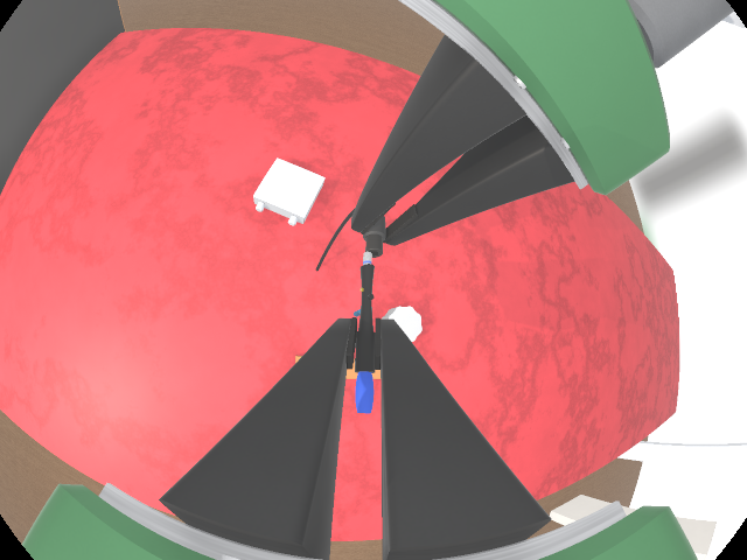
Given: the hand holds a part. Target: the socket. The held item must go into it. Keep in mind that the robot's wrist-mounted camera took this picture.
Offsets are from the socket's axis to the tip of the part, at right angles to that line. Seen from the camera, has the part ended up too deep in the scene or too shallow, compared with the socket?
Too shallow
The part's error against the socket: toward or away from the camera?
Toward
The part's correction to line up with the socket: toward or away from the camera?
Away
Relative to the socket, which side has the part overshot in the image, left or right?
Left
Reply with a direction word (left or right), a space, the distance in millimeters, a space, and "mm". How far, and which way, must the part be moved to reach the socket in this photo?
right 3.3 mm
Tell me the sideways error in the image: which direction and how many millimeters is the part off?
Left, 3.3 mm
